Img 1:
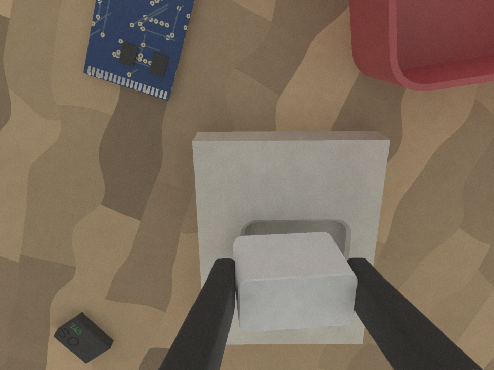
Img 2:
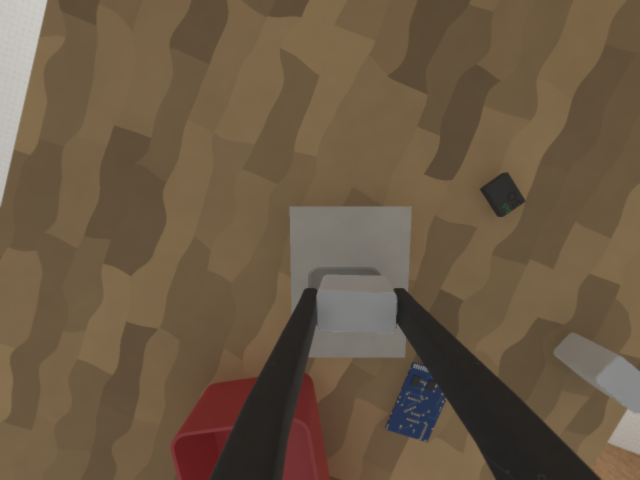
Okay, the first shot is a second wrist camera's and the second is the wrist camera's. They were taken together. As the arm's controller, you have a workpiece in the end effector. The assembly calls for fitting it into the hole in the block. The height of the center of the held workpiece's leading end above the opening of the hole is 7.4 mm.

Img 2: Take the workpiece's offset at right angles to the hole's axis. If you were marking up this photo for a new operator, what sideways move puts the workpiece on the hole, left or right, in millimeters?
Left, 6.7 mm
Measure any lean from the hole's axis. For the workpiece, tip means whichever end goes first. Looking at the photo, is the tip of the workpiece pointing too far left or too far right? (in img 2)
It's pointing too far right.
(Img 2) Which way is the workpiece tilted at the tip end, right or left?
Right
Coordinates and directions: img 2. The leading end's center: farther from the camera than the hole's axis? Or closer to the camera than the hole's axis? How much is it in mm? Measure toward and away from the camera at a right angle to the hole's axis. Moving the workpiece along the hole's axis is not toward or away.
2.3 mm farther
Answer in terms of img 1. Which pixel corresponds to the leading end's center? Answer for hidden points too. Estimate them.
[282, 256]
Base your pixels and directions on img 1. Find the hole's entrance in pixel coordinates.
[295, 249]
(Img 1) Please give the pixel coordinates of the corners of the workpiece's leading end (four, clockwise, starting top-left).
[234, 236], [331, 231], [327, 275], [235, 280]
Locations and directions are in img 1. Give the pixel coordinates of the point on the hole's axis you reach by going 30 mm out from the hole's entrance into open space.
[303, 285]
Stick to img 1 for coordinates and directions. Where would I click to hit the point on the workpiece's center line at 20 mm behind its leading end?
[290, 281]
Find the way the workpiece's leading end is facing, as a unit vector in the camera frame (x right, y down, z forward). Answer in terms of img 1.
[-0.09, -0.36, 0.93]
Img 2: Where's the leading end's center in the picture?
[354, 292]
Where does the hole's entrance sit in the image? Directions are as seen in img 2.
[344, 288]
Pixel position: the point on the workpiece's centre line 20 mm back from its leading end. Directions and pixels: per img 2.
[355, 302]
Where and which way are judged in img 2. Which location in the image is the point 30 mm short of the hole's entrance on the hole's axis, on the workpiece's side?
[347, 303]
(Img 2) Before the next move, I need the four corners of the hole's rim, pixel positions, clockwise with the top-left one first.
[310, 269], [378, 269], [377, 306], [310, 306]
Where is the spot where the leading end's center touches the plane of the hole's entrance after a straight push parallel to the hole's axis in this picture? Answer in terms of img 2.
[353, 288]
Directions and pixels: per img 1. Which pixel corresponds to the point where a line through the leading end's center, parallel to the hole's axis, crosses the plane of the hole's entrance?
[281, 248]
